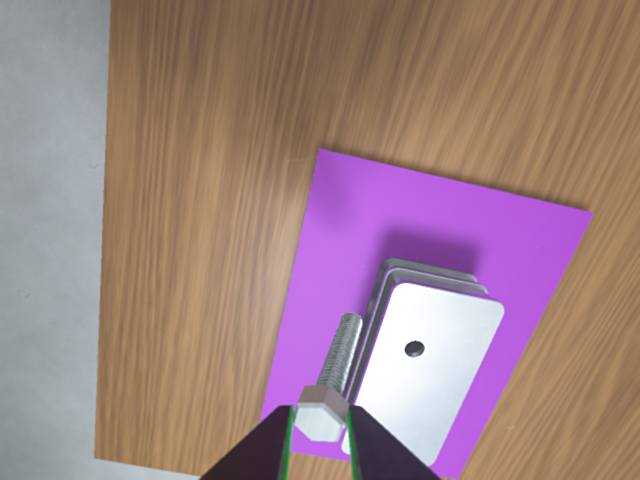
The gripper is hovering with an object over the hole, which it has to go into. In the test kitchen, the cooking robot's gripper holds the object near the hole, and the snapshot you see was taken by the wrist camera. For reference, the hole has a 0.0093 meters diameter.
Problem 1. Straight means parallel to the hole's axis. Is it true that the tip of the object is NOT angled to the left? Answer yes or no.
yes

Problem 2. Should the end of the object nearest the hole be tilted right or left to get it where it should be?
left

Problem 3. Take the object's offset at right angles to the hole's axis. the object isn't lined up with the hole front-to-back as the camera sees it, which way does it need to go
back, away from the camera

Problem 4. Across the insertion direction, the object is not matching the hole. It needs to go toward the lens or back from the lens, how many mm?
Back from the lens, 34 mm.
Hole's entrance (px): [414, 349]
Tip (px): [351, 320]
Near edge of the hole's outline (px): [412, 340]
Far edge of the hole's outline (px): [416, 357]
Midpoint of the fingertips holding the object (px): [319, 410]
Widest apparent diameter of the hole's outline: 21 px
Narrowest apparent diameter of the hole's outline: 17 px
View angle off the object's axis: 37°
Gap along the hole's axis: 17 mm
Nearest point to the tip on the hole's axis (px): [426, 377]
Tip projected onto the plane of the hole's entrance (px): [348, 297]
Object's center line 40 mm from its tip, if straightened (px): [366, 408]
